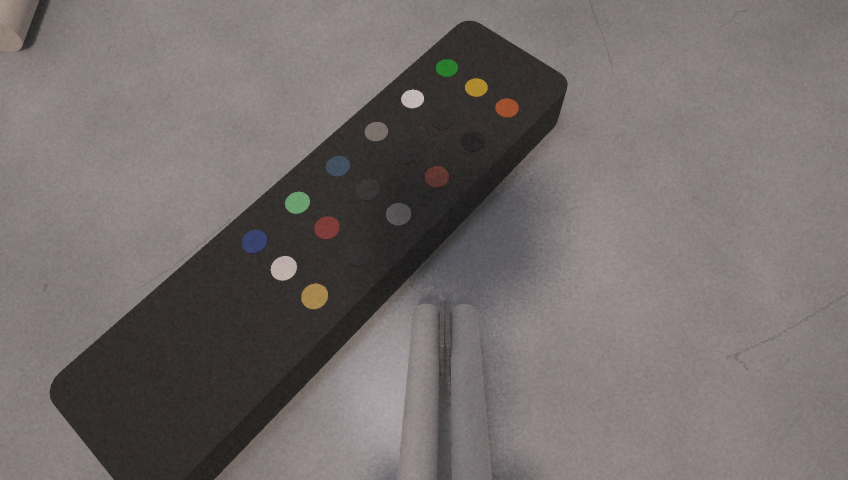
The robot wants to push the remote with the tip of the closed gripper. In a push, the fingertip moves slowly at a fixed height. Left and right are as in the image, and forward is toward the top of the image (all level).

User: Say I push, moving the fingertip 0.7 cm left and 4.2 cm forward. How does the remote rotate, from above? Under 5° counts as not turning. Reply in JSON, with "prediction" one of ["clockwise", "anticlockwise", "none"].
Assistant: {"prediction": "anticlockwise"}

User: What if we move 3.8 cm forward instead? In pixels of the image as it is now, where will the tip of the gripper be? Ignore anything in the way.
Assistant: (443, 190)
